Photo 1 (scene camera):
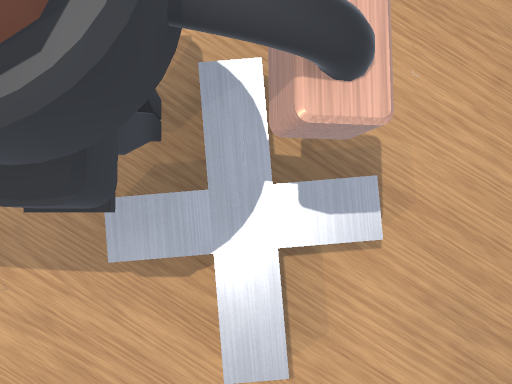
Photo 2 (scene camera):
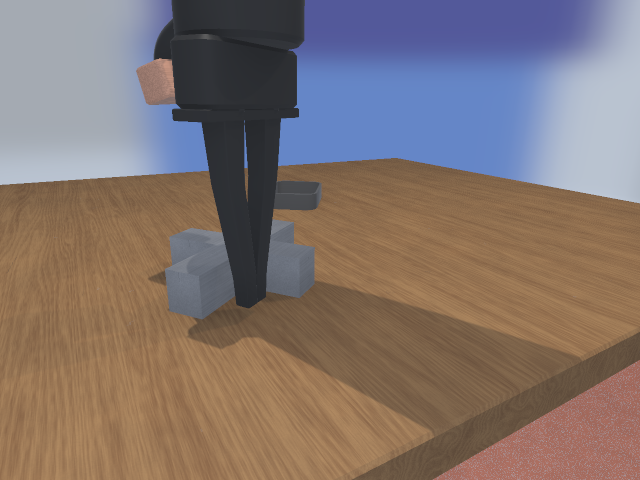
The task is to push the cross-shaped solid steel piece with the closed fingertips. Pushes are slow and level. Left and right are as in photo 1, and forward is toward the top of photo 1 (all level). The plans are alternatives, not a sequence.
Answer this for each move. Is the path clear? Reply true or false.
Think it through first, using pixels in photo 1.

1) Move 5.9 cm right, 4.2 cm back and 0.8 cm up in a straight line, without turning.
Path of the gripper's tip: [149, 120] to [277, 210]
Height above the table: 1.0 cm to 1.8 cm
After 2.7 cm, a finger hits the cross-shaped solid steel piece at [203, 121].
Answer: false

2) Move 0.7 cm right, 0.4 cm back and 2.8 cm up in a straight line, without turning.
Path of the gripper's tip: [149, 120] to [155, 117]
Height above the table: 1.0 cm to 3.9 cm
Nothing is in the way.
Answer: true

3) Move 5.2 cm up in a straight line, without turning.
Path of the gripper's tip: [149, 120] to [126, 98]
Height above the table: 1.0 cm to 6.2 cm
Nothing is in the way.
Answer: true

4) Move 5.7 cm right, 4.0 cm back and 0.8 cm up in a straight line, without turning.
Path of the gripper's tip: [149, 120] to [273, 206]
Height above the table: 1.0 cm to 1.8 cm
After 2.7 cm, a finger hits the cross-shaped solid steel piece at [203, 121].
Answer: false

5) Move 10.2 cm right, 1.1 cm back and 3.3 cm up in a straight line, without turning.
Path of the gripper's tip: [149, 120] to [384, 134]
Height above the table: 1.0 cm to 4.4 cm
After 2.2 cm, a finger hits the cross-shaped solid steel piece at [201, 92].
Answer: false
